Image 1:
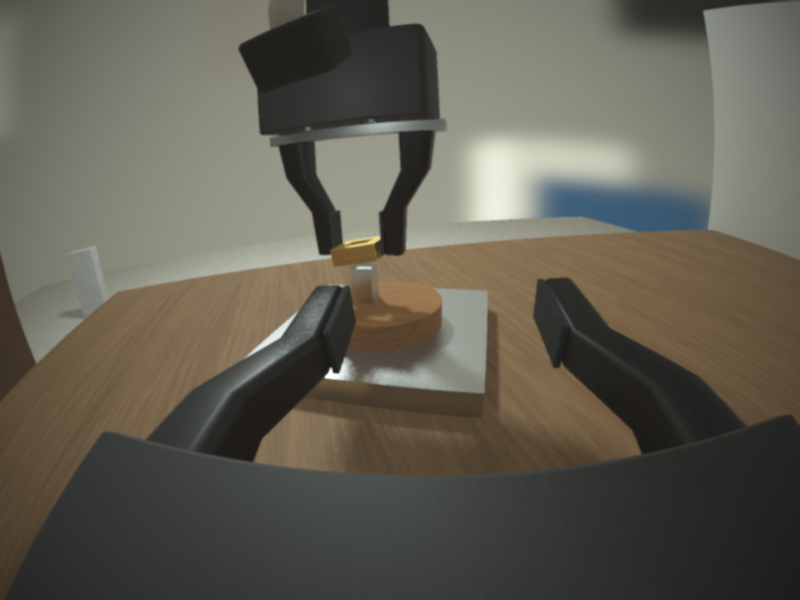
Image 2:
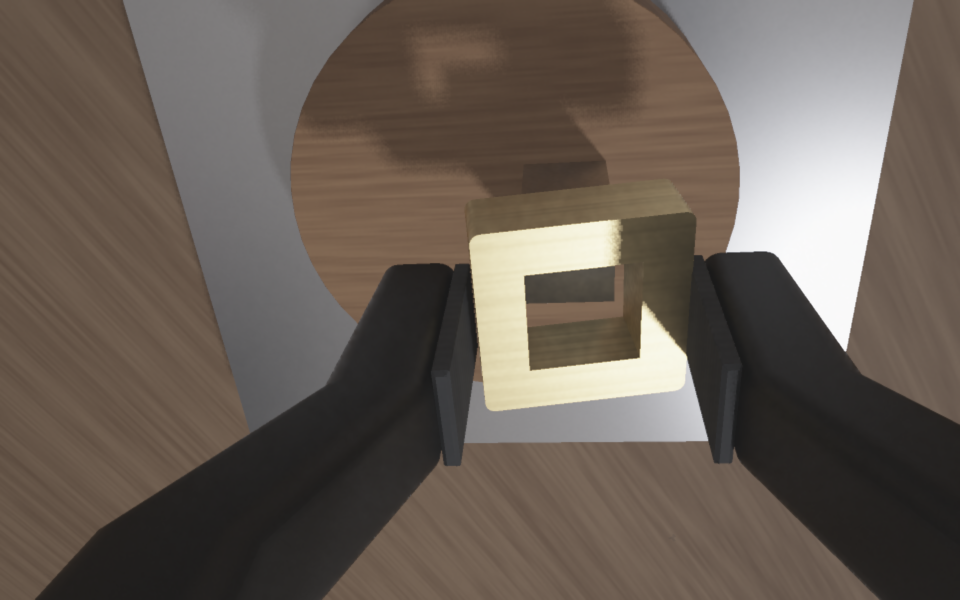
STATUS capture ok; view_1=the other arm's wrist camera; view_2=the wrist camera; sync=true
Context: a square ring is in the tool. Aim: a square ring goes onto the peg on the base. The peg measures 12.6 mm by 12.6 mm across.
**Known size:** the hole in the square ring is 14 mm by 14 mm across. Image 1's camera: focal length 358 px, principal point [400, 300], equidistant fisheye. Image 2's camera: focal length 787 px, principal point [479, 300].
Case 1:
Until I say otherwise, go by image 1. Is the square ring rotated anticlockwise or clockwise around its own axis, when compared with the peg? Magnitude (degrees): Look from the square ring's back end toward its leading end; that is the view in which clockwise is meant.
0°

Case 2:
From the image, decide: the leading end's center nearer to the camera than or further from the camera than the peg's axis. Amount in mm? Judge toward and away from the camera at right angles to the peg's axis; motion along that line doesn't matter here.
Further, 0.1 mm

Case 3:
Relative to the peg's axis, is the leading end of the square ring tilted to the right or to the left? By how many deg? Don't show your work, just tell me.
Right, 7°

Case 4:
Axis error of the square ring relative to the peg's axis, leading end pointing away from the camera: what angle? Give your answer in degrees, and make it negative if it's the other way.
-5

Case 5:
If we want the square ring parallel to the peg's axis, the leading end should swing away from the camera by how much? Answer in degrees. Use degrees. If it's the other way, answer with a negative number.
5
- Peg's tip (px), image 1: [363, 265]
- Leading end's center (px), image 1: [362, 258]
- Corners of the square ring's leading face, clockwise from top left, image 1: [332, 267], [349, 256], [389, 250], [377, 261]
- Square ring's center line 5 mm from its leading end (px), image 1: [360, 250]
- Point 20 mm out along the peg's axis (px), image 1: [360, 231]
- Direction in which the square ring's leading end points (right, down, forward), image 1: [0.18, 0.94, 0.30]
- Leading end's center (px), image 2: [570, 278]
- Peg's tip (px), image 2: [567, 262]
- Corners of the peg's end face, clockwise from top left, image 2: [519, 222], [615, 218], [614, 301], [523, 303]
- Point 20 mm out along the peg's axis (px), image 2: [571, 346]
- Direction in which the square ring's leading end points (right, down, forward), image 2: [-0.08, -0.54, 0.84]
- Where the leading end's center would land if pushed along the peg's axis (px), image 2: [570, 263]
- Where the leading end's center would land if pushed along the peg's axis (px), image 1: [362, 265]
